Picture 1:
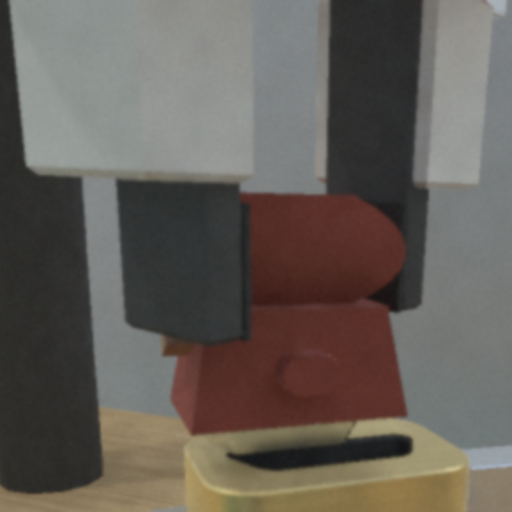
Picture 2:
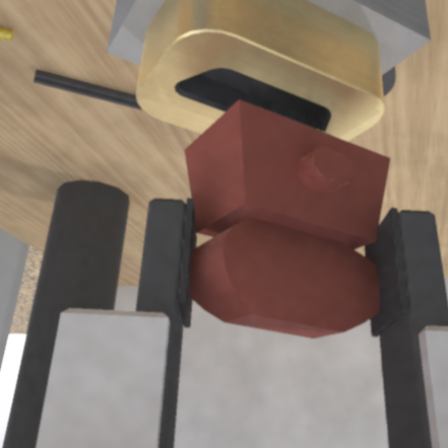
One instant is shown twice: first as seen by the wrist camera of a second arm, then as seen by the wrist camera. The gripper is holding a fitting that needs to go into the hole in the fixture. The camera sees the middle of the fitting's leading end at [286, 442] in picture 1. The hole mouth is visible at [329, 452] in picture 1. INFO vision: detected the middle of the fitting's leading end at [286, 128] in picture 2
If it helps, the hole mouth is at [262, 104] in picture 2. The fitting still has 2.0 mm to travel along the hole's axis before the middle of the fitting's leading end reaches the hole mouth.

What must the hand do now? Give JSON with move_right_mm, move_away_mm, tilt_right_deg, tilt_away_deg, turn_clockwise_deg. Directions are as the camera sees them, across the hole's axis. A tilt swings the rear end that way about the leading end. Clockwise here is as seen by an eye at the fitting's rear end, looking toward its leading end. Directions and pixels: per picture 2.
{"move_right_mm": -5.3, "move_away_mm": -5.9, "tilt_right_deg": 0, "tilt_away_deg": 0, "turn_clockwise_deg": -1}
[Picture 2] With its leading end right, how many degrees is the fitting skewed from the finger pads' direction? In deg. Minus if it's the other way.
0.8
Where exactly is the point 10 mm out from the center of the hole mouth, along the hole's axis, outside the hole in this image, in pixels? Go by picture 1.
[330, 399]
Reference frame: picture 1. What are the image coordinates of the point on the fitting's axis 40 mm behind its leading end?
[285, 210]
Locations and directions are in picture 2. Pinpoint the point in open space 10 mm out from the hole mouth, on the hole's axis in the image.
[260, 146]
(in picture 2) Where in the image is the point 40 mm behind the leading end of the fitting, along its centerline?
[284, 312]
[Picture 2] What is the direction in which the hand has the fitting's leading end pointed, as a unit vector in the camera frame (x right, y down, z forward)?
[0.06, -0.89, 0.44]
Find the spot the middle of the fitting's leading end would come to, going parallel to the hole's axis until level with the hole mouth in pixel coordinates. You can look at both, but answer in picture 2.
[286, 120]
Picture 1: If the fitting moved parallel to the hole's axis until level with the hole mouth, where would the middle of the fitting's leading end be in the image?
[286, 452]
